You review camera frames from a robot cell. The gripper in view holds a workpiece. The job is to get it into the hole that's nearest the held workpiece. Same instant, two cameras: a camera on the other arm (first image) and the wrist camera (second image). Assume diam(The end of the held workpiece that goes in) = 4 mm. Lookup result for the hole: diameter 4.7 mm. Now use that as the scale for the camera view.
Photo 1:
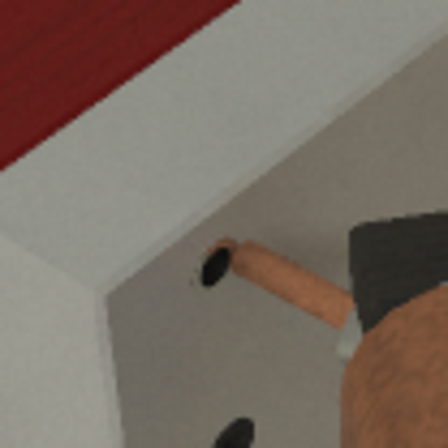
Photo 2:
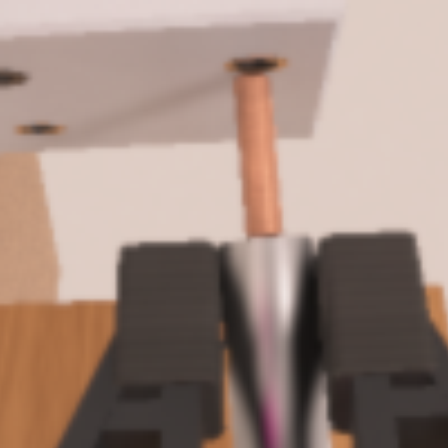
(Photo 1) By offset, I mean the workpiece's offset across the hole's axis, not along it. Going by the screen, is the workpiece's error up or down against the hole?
The error is up on the screen.

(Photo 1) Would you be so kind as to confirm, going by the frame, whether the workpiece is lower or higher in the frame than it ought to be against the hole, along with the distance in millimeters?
Higher, 2.4 mm

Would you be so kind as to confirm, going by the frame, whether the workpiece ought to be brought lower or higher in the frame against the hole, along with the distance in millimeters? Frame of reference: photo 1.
Lower, 2.4 mm

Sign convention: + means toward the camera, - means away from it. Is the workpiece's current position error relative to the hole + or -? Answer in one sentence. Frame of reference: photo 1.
The error is -.

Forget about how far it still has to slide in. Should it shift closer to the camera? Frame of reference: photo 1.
Yes
